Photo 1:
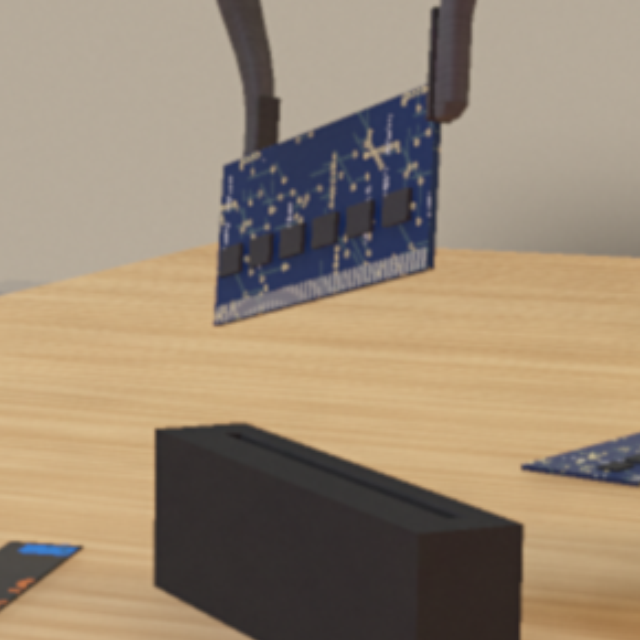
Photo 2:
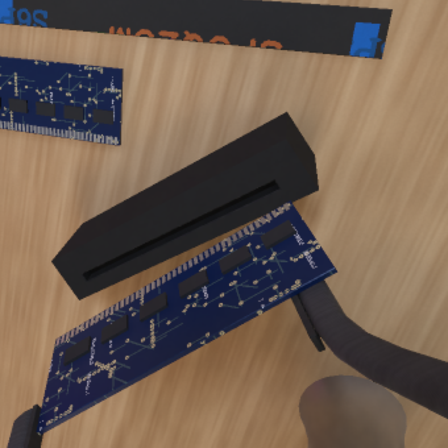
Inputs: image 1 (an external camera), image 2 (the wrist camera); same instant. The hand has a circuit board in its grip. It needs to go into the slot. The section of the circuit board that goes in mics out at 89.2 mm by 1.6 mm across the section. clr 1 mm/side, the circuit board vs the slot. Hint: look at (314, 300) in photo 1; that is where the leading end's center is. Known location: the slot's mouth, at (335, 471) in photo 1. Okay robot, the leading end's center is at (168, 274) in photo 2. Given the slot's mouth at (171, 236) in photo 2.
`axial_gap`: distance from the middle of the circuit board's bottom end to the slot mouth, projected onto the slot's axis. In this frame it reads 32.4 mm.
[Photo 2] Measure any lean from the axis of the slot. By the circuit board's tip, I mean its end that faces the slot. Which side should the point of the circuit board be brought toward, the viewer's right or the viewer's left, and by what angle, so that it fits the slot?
The viewer's right, 16°

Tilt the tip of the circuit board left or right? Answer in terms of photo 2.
Right

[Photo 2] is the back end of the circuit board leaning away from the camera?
no

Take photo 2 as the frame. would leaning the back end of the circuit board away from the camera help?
yes

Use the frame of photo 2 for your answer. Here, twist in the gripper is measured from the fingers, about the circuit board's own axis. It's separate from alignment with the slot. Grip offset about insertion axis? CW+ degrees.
-3°

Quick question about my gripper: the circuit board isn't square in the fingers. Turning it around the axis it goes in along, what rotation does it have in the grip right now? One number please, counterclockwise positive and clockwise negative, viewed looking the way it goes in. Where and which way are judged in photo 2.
3°

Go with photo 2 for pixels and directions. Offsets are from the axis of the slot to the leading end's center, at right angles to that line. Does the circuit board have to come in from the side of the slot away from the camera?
No

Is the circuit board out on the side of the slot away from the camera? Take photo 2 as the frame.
No

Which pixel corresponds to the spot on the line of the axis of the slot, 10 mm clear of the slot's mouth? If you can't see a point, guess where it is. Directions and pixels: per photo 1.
(336, 420)

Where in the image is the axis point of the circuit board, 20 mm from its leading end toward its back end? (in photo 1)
(320, 200)

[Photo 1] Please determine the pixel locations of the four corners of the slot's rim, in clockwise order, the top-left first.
(226, 433), (241, 432), (464, 516), (447, 517)

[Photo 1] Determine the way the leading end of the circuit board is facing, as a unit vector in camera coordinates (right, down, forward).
[-0.07, 0.99, -0.15]

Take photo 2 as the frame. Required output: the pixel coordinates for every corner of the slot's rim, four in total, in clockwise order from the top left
(82, 274), (273, 181), (279, 189), (87, 281)

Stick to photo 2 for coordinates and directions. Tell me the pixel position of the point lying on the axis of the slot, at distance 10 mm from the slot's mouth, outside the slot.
(164, 249)

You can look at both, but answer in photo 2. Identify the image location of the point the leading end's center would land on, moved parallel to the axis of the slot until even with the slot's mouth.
(187, 226)

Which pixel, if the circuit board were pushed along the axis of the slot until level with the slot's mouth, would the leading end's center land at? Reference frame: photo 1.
(312, 464)
